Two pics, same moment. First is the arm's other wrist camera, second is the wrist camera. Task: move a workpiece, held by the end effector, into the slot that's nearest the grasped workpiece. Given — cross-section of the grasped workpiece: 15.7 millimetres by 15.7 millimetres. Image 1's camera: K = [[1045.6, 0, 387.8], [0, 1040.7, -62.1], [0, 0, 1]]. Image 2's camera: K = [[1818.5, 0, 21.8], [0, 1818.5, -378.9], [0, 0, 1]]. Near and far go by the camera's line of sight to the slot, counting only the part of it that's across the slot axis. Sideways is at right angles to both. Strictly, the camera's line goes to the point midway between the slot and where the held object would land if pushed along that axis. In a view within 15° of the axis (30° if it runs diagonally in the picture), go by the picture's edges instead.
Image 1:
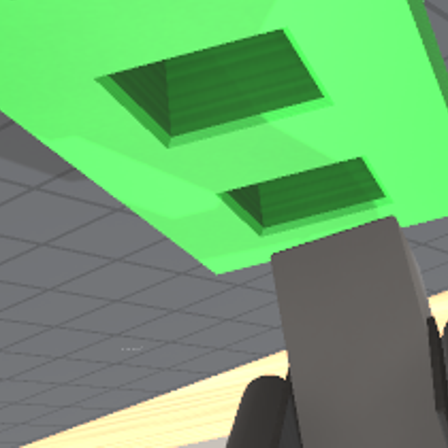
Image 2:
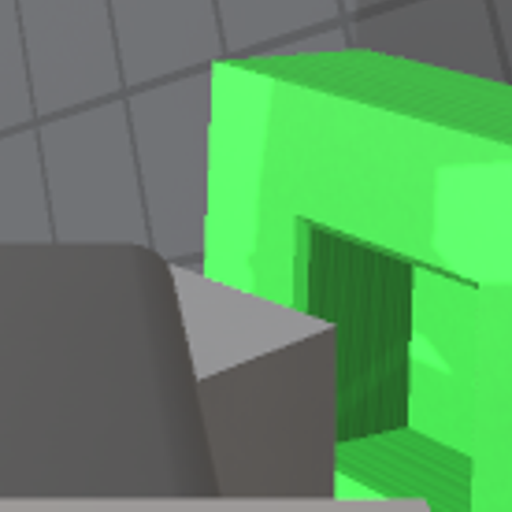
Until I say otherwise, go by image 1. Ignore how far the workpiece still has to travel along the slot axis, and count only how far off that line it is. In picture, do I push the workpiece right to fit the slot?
No
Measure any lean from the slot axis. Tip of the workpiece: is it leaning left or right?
Left.
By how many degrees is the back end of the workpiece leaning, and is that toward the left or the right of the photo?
3°, toward the right.
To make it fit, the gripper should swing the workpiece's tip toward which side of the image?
Right
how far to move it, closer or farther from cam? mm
closer, 5 mm
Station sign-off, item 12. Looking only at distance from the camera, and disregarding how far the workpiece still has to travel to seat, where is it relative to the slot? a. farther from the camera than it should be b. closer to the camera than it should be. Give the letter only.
a
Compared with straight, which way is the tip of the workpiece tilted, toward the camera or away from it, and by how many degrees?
Away from the camera, 8°
